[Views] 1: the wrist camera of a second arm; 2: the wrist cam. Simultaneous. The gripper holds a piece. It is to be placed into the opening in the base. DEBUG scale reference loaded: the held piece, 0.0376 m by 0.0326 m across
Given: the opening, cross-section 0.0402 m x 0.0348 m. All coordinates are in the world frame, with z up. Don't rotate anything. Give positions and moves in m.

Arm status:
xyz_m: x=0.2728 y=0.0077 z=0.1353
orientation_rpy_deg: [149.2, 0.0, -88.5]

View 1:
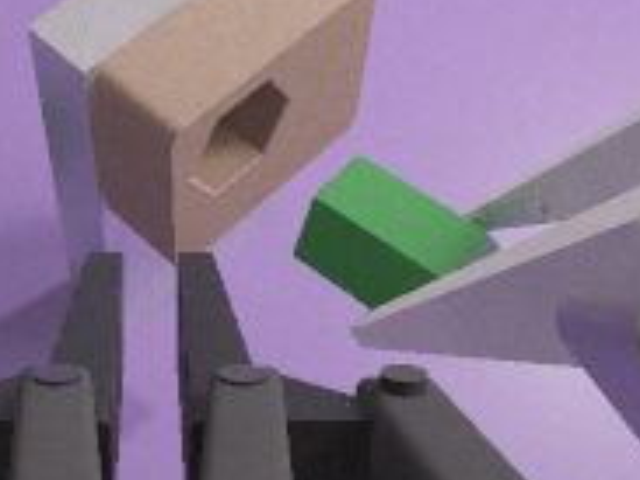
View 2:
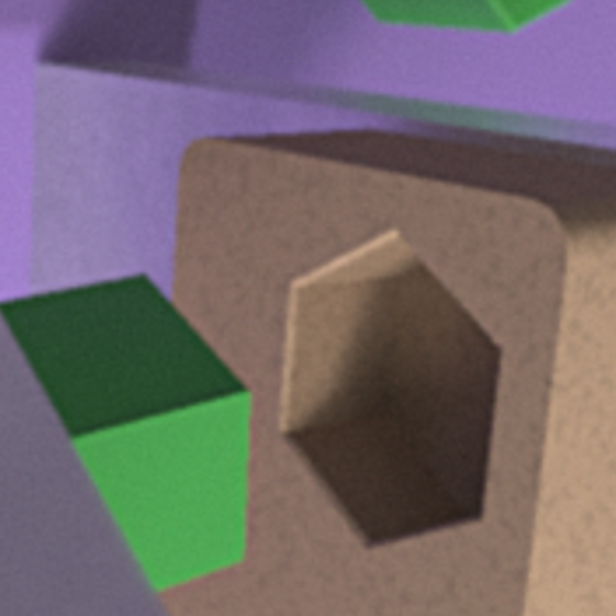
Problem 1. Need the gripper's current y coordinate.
0.0077
